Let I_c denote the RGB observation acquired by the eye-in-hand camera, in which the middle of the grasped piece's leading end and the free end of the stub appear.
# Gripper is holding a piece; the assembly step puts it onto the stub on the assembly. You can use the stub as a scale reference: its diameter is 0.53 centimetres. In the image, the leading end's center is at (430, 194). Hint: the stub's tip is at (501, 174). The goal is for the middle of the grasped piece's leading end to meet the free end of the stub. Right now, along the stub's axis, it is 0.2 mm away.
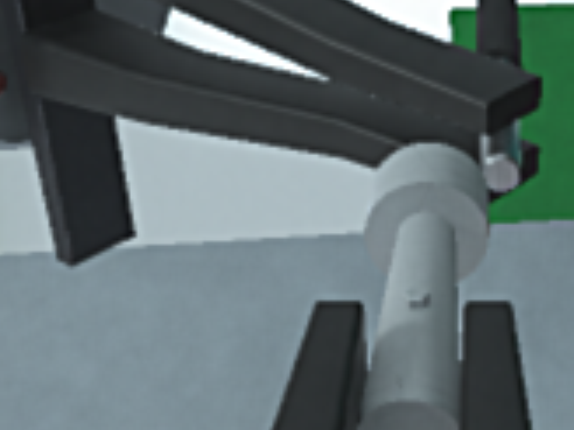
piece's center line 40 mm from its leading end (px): (413, 385)
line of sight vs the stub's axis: 28°
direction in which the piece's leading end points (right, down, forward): [-0.02, -0.51, 0.86]
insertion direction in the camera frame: [-0.02, -0.51, 0.86]
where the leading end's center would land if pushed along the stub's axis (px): (430, 194)
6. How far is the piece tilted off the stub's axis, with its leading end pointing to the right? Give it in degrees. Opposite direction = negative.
0
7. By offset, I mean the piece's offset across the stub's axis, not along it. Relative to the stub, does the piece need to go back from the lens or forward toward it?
Forward toward the lens, 3.2 mm.
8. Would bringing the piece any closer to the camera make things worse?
No
